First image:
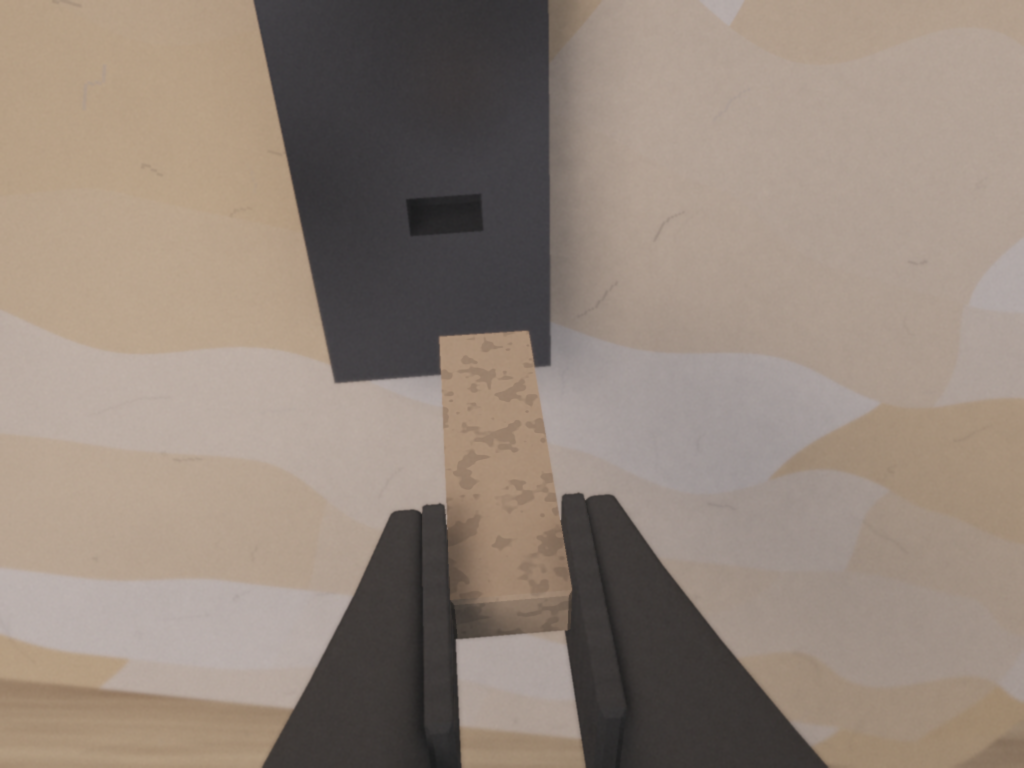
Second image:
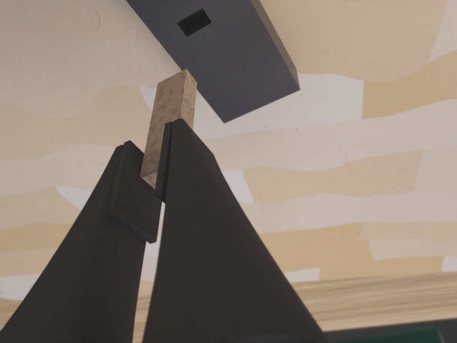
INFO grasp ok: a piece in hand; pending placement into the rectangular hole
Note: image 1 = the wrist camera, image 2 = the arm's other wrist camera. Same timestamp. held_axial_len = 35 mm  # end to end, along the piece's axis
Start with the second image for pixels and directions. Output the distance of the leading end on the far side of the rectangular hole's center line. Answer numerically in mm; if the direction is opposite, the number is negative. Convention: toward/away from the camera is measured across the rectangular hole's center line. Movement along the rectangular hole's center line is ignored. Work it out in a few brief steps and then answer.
The second image: leading end at (177, 82), rectangular hole at (194, 22)
The first image: leading end at (484, 351), rectangular hole at (445, 215)
Let g be the gap along the axis, d the offset away from the second image's camera, and s the offset to the right in the second image
s ≈ -2.8 mm
In the second image it looks 16.3 mm out along the axis: 0.48 g + 0.88 d + 0.02 s = 16.3
In the first image it looks 15.0 mm out along the axis: 0.49 g - 0.67 d - 0.56 s = 15.0
Solving: g = 30.3 mm, d = 2.1 mm
Final answer: +2.1
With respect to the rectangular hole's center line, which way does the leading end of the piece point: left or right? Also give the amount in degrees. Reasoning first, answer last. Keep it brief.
Leading end at (177, 82)
10 mm back along its center line: (174, 105)
If it were straight, that would be at (174, 105)
The difference has a component of 0.0 px right
At about 3.81 px/mm, that's 0.0 / 3.81 = 0.0 mm
Its rear end leans asin(0.0 / 10) = 0° that way
Final answer: 0°
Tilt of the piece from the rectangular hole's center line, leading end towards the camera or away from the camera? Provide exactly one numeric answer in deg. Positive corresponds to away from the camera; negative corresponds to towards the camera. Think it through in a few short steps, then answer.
If it were straight, the piece would be seen about 37° from end-on
It's seen about 37° from end-on
Its rear end leans 37 - 37 = 0°
Final answer: 0
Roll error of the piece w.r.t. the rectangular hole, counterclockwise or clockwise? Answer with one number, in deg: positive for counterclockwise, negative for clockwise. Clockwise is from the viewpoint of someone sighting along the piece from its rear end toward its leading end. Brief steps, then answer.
Across its leading end, its midline runs from (163, 89) to (191, 75)
Matched to the rectangular hole, that would run from (163, 89) to (191, 74)
So it's rolled about 1° clockwise
Final answer: -1
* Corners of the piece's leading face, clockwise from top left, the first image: (439, 335), (528, 329), (528, 366), (442, 372)
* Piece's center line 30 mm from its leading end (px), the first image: (507, 568)
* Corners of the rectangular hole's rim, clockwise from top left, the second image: (176, 23), (202, 8), (212, 22), (186, 36)
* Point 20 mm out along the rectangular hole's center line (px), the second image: (190, 57)
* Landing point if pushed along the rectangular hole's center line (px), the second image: (185, 27)
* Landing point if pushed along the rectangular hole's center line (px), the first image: (470, 215)
